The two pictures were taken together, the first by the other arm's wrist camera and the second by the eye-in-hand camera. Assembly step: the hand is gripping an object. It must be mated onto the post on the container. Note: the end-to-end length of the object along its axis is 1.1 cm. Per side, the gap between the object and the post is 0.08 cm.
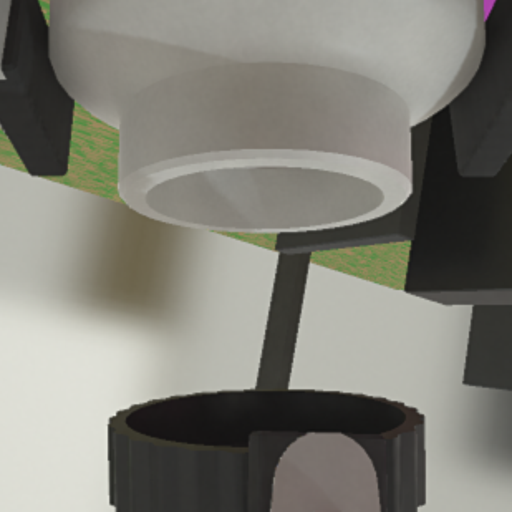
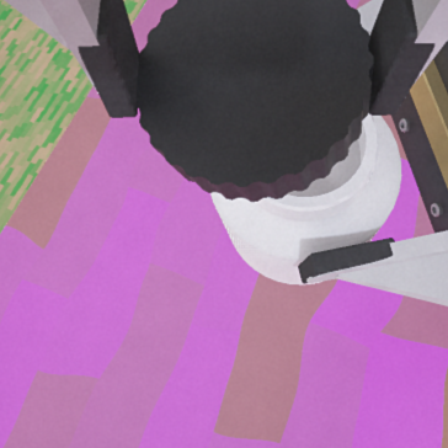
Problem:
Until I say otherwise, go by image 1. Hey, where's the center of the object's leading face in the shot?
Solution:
(264, 413)

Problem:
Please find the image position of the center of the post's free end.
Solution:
(263, 203)

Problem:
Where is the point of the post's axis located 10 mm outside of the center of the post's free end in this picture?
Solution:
(263, 274)

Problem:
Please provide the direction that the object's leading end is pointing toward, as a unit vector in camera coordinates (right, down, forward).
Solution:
[-0.02, -1.00, -0.01]

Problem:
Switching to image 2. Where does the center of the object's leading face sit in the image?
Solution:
(257, 95)

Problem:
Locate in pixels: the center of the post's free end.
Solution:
(304, 139)

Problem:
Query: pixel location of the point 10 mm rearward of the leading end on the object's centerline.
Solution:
(248, 72)

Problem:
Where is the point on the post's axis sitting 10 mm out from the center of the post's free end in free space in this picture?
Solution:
(305, 122)

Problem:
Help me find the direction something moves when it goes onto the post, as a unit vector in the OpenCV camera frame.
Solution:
[0.09, 0.31, 0.95]

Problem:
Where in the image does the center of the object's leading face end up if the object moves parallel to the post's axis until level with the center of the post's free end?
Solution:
(263, 151)

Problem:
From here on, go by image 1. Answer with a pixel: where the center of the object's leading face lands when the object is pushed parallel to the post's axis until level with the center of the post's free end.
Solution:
(264, 222)

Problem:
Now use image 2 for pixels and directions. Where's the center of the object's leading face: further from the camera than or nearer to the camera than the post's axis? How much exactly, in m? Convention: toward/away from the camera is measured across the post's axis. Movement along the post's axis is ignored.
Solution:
0.003 m nearer

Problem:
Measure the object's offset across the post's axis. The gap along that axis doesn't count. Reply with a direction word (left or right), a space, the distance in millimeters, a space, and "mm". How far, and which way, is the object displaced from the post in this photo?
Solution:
left 11 mm

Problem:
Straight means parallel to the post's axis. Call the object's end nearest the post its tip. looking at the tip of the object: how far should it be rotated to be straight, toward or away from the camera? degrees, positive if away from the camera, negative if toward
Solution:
-3°

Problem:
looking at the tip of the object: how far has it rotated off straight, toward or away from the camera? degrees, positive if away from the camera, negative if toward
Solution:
+3°

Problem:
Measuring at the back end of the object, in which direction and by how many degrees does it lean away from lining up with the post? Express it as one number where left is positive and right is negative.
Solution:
+7°

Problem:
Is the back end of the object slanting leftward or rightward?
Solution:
It slants leftward.

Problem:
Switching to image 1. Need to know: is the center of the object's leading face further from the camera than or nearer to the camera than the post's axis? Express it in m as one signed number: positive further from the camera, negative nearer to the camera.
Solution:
0.011

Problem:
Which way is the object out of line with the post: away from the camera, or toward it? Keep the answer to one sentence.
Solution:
It is out of line away from the camera.
